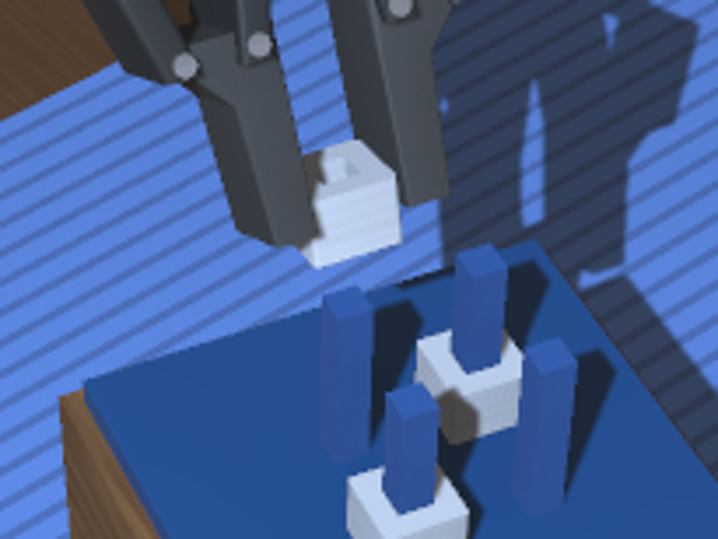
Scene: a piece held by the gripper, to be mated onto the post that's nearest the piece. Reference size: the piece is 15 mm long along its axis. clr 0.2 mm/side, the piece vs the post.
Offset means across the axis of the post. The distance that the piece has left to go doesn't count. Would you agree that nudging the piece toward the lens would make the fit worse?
Yes
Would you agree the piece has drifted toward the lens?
Yes
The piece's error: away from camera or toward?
Toward the camera.
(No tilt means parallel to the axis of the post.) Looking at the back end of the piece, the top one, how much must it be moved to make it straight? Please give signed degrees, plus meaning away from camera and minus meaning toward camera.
-12.8°
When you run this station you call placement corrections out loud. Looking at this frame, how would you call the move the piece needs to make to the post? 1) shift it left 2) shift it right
2
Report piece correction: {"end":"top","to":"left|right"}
{"end":"top","to":"right"}
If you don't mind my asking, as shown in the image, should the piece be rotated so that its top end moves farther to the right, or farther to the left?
Its top end should move 6.4° farther to the right.
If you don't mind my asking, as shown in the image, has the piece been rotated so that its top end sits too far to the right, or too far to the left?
Its top end sits 6.4° too far to the left.
